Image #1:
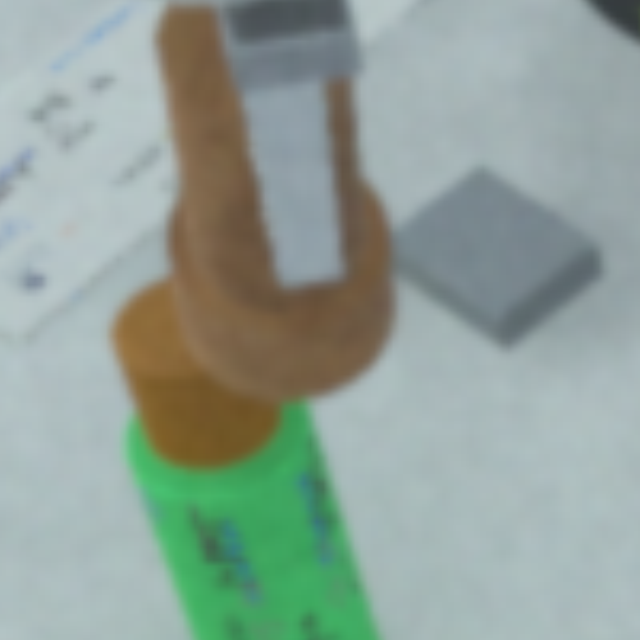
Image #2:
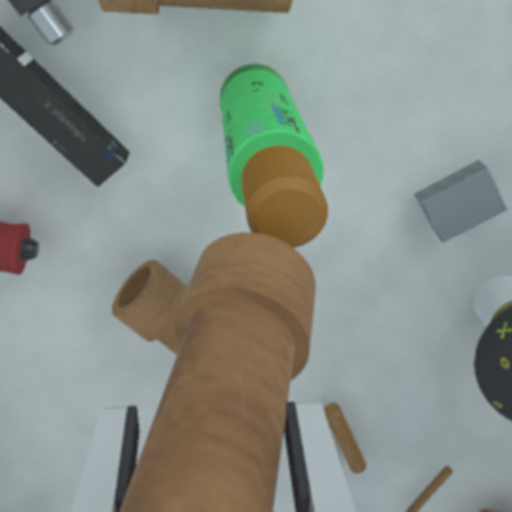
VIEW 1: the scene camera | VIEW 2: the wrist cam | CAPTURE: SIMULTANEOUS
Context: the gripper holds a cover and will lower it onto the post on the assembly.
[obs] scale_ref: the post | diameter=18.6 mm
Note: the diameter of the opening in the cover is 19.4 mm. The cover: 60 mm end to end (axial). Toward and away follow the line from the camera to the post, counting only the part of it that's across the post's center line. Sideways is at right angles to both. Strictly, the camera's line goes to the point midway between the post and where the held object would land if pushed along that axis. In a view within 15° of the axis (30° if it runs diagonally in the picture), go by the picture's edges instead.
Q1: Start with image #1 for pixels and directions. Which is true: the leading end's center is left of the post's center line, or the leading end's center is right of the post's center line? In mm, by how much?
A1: right, 13 mm

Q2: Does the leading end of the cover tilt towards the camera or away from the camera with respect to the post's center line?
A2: away

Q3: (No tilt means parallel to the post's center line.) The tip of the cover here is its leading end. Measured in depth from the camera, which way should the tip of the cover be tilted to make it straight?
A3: Toward the camera

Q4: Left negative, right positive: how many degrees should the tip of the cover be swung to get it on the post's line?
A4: 4°

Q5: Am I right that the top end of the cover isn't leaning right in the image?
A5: No

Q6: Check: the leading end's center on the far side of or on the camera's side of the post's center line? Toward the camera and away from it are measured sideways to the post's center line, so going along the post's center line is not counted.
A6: camera's side
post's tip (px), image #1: [178, 314]
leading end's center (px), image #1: [288, 310]
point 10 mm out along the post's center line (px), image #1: [160, 260]
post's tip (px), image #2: [288, 218]
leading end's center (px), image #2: [255, 280]
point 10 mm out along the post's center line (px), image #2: [295, 243]
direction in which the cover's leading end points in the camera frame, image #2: [0.23, -0.46, 0.86]
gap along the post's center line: 4 mm
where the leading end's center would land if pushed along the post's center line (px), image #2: [253, 271]
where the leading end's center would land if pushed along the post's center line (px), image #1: [294, 329]

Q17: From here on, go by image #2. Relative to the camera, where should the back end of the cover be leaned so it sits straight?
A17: Toward the camera

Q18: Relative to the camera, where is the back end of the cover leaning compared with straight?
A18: Away from the camera
